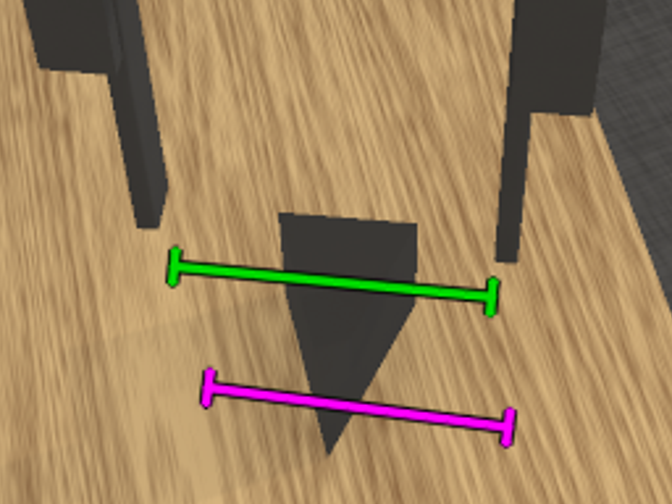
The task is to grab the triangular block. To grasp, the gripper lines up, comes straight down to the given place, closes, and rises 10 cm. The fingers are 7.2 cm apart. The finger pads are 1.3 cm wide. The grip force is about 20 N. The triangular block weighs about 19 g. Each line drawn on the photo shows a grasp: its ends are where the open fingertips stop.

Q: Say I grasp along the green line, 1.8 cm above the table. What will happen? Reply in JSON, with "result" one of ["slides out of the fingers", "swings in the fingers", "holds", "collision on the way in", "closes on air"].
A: {"result": "holds"}
